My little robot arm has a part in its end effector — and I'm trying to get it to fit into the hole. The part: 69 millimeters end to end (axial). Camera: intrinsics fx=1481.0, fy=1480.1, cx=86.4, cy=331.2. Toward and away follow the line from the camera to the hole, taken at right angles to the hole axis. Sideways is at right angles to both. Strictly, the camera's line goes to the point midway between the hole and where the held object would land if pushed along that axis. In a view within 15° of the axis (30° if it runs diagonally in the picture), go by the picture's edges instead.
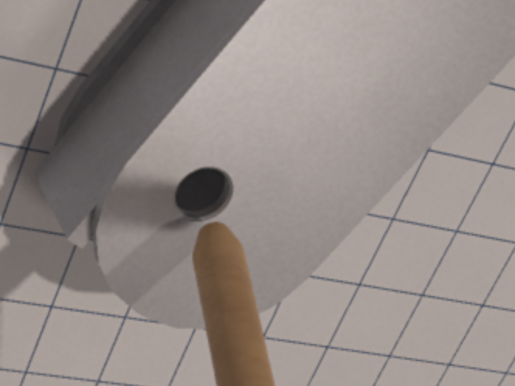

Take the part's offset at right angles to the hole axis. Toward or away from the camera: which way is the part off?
Away from the camera
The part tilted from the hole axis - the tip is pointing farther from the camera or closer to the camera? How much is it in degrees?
closer, 2°
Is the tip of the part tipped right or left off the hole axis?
right
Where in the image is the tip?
(213, 234)
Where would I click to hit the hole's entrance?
(203, 194)
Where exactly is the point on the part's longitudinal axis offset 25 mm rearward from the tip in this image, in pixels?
(241, 363)
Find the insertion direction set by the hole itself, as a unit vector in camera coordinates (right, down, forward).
[-0.27, -0.57, 0.77]
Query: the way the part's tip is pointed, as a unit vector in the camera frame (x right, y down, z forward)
[-0.08, -0.71, 0.70]
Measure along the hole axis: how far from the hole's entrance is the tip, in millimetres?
5 mm
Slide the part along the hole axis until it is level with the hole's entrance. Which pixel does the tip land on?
(202, 216)
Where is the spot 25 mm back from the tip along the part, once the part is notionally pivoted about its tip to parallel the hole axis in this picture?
(280, 337)
